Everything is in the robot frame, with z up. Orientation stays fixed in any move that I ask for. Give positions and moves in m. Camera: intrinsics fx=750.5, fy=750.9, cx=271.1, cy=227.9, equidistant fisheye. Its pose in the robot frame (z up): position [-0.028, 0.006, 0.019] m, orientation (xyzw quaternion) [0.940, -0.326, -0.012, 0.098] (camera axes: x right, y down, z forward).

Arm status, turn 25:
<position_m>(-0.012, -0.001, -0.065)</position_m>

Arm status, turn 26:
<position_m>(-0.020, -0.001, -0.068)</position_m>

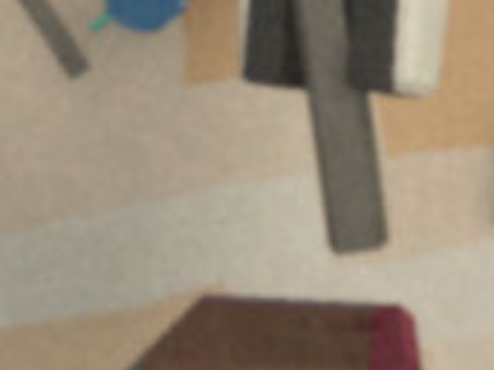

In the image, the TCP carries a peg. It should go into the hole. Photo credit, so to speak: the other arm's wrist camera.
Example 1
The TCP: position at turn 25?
(-0.012, -0.001, -0.065)
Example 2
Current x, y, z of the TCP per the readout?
(-0.020, -0.001, -0.068)
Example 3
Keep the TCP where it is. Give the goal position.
(-0.020, -0.001, -0.068)
